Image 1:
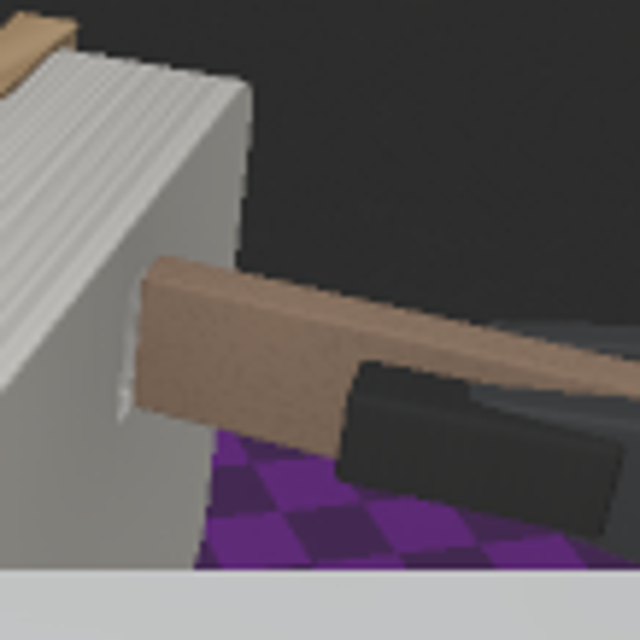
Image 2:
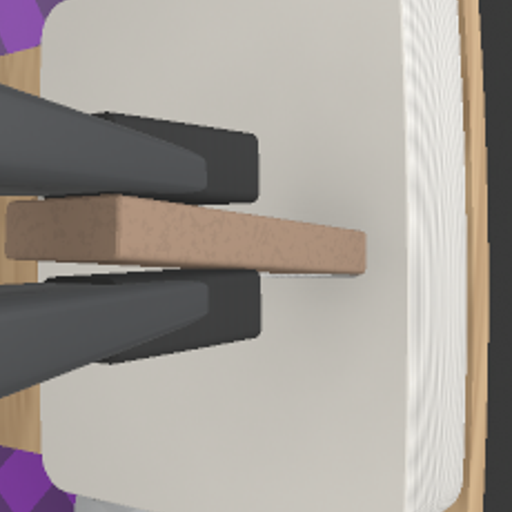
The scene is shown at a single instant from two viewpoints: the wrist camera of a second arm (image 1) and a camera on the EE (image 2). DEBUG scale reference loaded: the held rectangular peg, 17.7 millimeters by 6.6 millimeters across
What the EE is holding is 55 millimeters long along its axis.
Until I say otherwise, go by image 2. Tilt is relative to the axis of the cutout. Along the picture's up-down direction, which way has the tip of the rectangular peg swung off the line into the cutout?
Downward
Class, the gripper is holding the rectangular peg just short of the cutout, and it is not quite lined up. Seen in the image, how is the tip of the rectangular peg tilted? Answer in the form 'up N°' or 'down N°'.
down 2°
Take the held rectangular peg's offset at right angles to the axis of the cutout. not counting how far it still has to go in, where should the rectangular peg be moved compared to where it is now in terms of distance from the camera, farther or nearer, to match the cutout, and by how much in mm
farther, 2.3 mm
